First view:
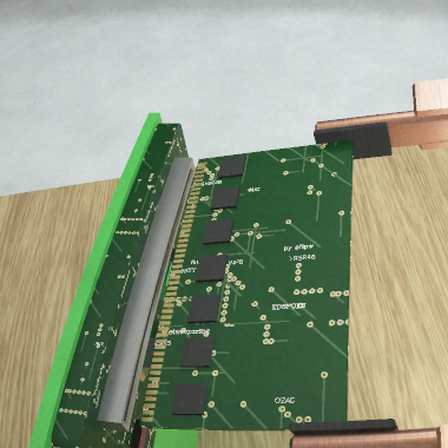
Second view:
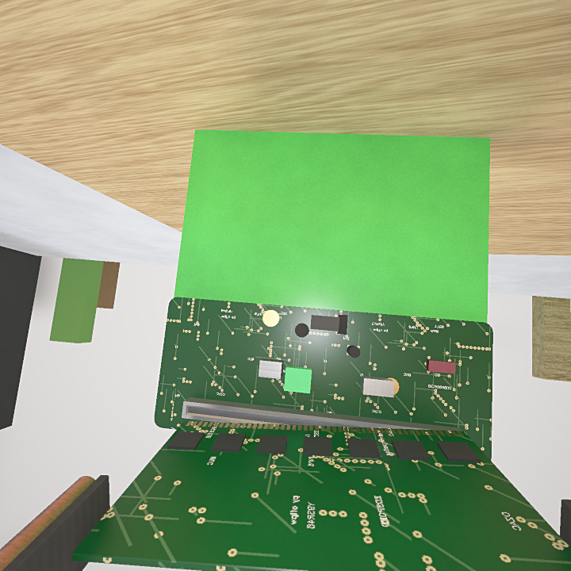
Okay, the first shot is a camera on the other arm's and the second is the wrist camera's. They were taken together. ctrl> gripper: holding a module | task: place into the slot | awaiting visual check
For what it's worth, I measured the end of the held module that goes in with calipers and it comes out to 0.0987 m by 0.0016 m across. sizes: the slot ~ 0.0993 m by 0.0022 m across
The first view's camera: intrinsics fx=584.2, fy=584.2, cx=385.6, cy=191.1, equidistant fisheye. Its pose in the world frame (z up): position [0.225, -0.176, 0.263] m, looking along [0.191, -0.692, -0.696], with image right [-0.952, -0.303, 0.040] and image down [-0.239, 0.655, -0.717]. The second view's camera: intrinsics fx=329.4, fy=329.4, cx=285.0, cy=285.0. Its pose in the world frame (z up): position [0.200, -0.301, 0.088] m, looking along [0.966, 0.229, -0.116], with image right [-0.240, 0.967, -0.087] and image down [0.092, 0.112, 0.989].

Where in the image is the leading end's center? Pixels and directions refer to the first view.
(170, 275)
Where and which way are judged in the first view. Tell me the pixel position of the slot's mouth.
(161, 274)
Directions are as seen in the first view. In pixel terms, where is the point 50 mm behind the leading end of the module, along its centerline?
(326, 263)
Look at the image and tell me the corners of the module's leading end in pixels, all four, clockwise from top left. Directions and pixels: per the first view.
(197, 164), (198, 167), (143, 419), (140, 417)
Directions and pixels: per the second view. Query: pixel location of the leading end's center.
(318, 427)
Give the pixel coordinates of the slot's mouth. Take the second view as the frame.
(318, 425)
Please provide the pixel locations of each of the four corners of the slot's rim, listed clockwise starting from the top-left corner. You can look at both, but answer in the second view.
(192, 407), (454, 438), (454, 444), (192, 413)
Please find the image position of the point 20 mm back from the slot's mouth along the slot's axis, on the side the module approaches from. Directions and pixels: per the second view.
(319, 444)
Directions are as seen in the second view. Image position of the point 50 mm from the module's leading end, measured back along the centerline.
(322, 545)
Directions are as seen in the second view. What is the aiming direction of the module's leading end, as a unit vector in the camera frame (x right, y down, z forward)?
[0.09, -0.05, 0.99]
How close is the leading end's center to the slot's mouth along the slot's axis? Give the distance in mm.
3 mm
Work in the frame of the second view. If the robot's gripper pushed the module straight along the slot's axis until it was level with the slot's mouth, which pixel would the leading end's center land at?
(318, 425)
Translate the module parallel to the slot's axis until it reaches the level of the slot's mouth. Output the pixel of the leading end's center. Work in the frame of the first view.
(161, 275)
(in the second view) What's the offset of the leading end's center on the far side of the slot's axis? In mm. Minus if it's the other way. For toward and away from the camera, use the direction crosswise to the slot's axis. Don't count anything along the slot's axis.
0
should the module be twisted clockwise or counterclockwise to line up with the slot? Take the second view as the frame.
clockwise
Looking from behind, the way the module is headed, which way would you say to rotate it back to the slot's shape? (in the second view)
Clockwise.
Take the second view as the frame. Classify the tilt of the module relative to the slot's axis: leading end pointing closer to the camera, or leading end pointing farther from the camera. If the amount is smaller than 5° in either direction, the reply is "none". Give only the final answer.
closer
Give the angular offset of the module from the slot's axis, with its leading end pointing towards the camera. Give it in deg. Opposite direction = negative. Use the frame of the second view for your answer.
10
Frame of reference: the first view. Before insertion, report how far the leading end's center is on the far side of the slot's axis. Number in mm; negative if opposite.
0
